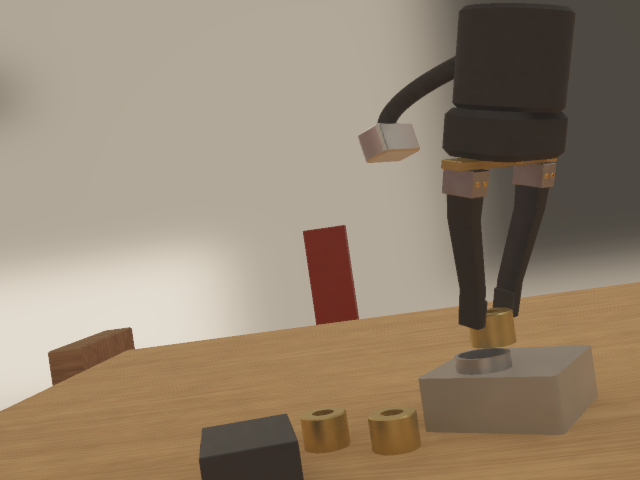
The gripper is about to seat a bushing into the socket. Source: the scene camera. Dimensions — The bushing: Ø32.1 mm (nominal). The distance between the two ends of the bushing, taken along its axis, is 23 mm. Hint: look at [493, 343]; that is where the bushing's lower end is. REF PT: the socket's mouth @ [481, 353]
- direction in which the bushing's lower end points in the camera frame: [0.15, 0.99, 0.03]
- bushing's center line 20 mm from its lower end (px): [489, 315]
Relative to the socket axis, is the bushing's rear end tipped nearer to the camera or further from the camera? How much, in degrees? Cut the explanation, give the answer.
nearer, 1°
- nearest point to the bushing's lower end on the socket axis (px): [481, 348]
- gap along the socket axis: 3.3 mm
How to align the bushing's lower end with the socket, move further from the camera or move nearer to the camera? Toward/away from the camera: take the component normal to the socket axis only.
nearer
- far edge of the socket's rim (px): [481, 349]
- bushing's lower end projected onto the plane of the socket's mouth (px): [494, 348]
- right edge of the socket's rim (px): [506, 351]
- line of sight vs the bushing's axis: 79°
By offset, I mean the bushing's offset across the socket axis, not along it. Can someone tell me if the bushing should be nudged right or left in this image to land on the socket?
It should be nudged left.
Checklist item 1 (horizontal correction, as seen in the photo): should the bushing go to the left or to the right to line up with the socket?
Left
